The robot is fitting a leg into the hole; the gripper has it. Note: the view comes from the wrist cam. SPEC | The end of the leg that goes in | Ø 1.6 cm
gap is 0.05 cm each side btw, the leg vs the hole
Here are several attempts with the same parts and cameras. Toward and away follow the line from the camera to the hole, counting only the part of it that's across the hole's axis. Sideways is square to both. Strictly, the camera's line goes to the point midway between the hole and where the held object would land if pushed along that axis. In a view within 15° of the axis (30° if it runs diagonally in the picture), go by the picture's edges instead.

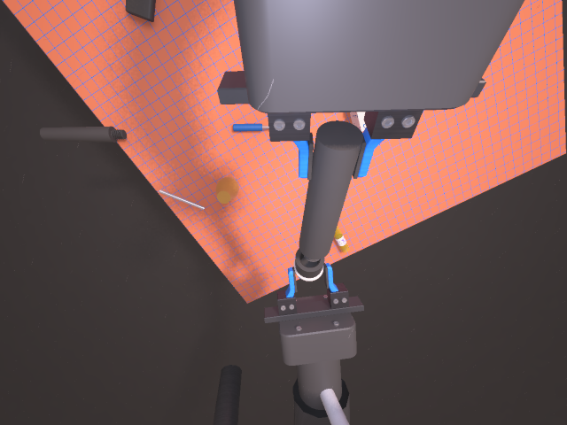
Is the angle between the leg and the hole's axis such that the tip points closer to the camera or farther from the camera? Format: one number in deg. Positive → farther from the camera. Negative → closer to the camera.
-3
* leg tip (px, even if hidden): [312, 254]
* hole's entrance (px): [309, 257]
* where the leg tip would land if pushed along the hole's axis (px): [312, 255]

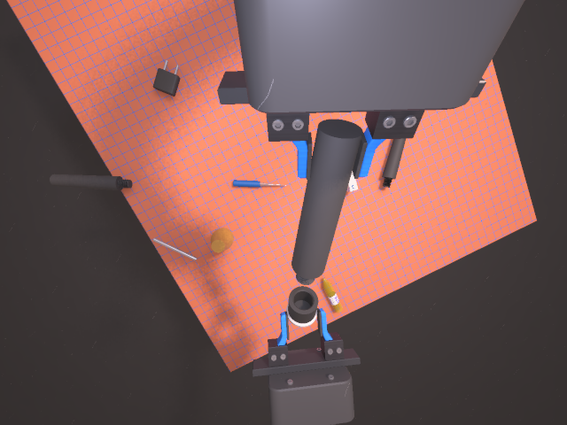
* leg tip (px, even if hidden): [305, 276]
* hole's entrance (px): [303, 299]
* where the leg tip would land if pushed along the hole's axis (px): [302, 293]

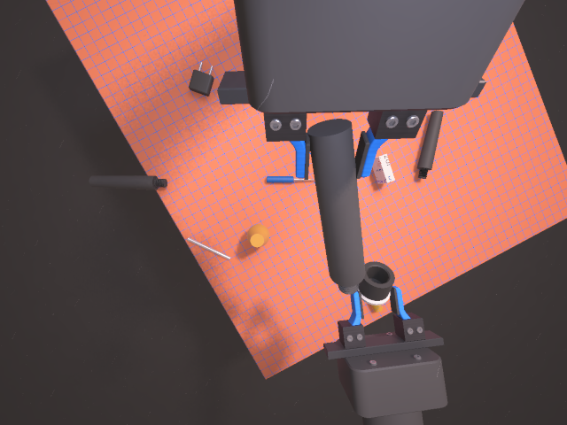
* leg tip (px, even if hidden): [348, 286]
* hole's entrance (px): [377, 274]
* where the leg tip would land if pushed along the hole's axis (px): [348, 287]

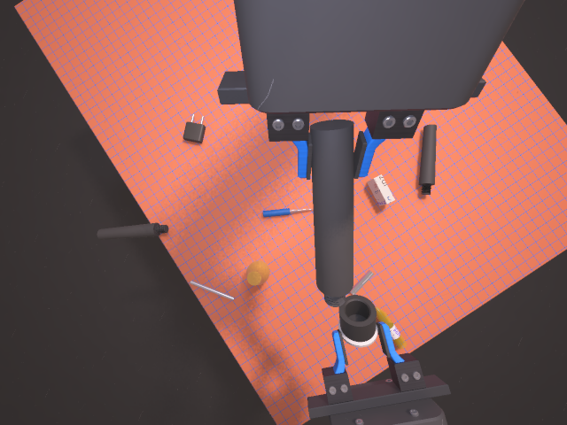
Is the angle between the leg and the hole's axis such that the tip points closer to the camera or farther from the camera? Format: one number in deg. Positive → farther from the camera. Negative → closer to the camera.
-1
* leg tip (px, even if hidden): [334, 298]
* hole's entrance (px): [357, 309]
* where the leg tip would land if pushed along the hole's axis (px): [335, 302]

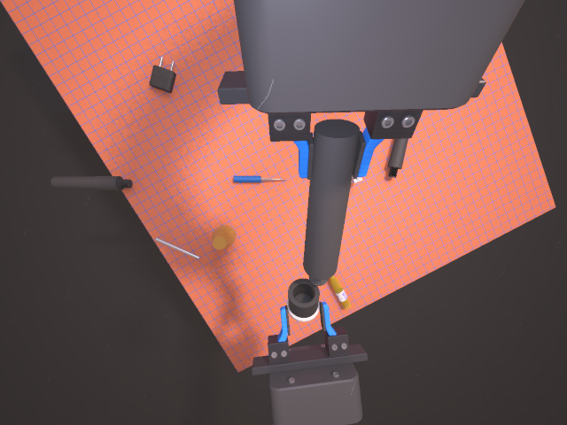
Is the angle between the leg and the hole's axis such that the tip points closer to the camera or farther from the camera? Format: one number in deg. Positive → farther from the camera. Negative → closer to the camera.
0
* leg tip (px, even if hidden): [318, 277]
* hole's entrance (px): [303, 292]
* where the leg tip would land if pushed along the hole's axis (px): [317, 283]

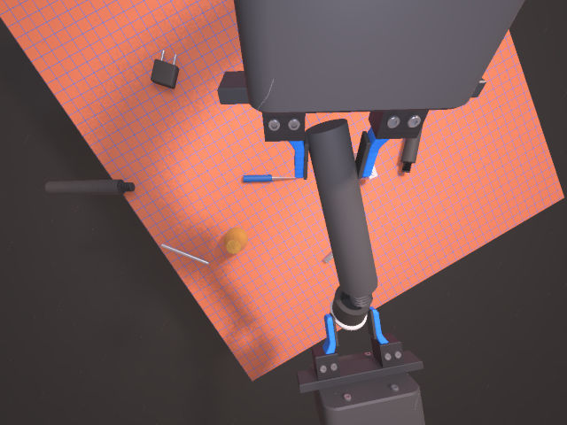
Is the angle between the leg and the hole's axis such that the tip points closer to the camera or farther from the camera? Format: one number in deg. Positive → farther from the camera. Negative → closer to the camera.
-4
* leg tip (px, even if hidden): [361, 298]
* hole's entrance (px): [352, 297]
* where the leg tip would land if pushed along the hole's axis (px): [361, 300]

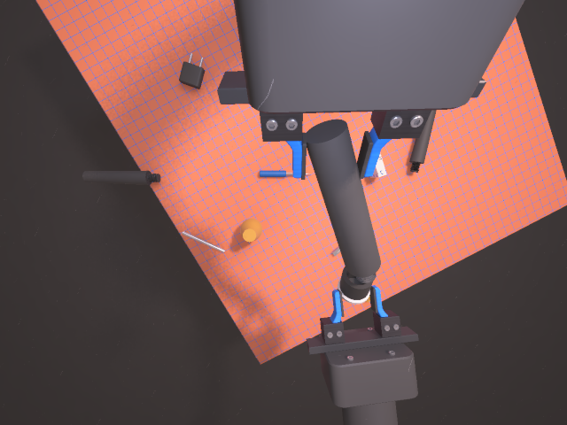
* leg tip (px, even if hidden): [365, 274]
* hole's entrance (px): [357, 275]
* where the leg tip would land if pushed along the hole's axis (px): [362, 284]

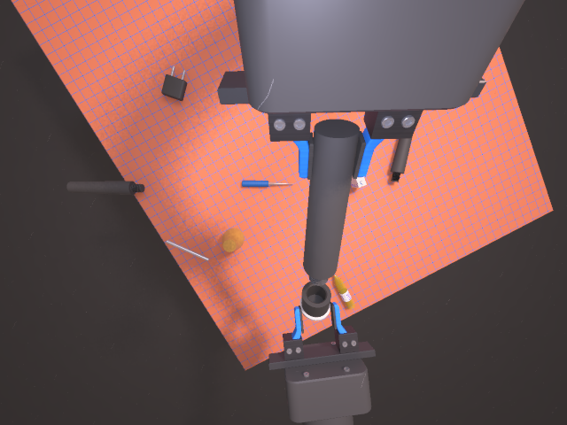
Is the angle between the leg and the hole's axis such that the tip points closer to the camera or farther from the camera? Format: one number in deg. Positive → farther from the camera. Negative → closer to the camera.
0
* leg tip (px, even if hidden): [318, 277]
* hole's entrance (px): [316, 293]
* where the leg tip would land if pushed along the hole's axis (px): [316, 293]
